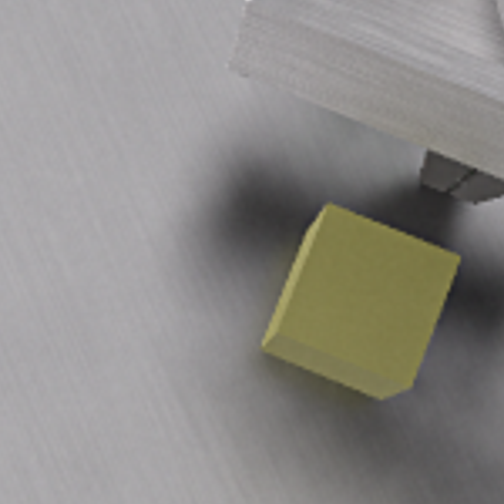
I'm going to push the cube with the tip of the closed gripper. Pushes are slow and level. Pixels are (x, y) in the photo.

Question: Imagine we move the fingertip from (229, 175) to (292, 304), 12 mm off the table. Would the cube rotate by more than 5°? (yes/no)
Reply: yes
